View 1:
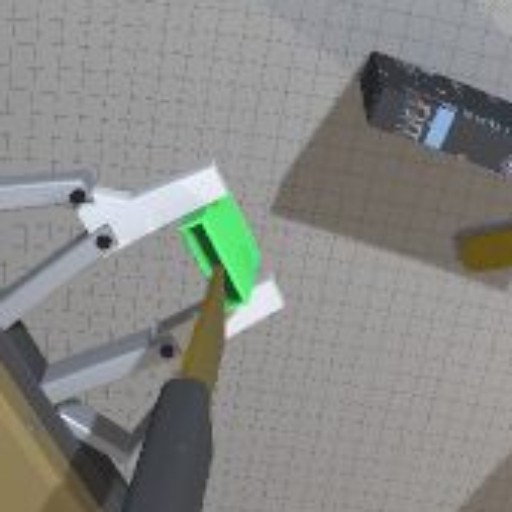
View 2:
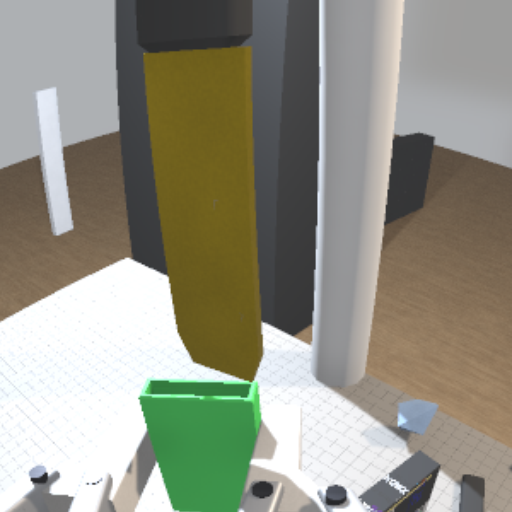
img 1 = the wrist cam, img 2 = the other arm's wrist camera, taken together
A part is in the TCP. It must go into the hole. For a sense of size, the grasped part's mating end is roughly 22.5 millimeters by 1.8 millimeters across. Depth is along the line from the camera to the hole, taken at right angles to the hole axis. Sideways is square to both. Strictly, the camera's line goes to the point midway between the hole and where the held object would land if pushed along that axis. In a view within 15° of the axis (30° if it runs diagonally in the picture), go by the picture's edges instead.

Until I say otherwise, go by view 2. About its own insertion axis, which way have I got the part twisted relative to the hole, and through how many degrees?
Clockwise, through 24 degrees.
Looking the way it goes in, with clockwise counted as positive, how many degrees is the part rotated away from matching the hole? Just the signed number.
+24
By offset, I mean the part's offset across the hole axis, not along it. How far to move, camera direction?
2 mm away from the camera.
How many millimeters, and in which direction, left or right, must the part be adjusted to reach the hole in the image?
7 mm, left
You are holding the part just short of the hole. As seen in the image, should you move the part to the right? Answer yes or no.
No
